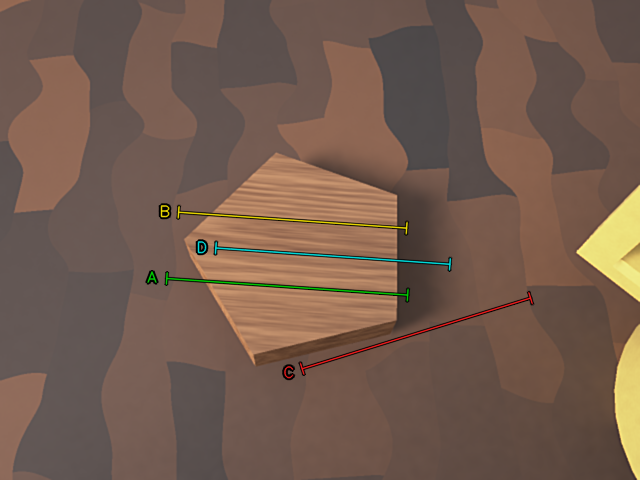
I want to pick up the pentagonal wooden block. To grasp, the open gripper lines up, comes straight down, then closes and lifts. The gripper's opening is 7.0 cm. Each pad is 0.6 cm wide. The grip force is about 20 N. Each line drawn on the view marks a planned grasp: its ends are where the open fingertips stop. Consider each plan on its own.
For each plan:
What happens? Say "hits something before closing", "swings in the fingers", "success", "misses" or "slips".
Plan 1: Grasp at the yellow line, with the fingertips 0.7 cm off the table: success
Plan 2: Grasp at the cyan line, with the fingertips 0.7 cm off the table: hits something before closing
